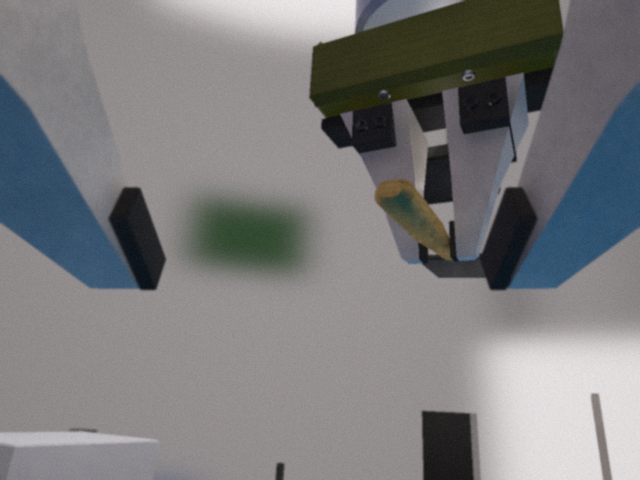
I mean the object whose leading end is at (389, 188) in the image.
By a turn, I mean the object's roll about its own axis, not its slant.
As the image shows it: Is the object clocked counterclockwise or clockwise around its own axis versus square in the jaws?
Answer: Clockwise
